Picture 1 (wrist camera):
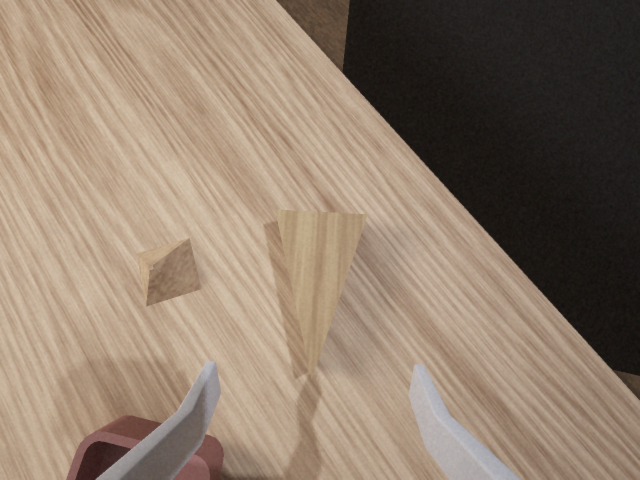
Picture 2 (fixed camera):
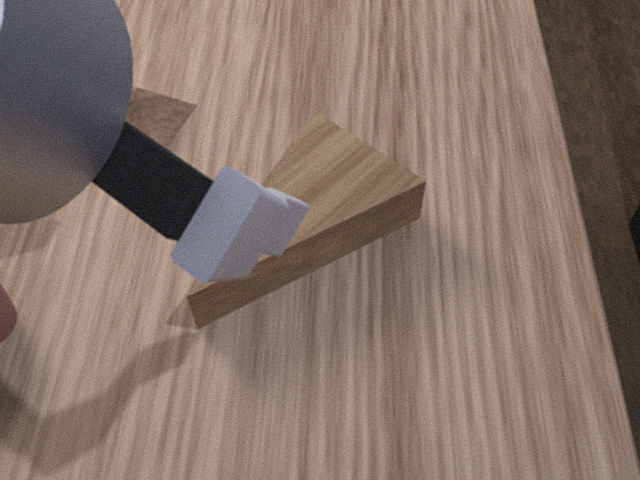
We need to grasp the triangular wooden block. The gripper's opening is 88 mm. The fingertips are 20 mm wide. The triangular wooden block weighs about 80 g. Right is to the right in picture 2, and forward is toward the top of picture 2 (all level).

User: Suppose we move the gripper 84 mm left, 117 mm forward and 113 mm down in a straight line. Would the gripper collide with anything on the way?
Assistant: Yes
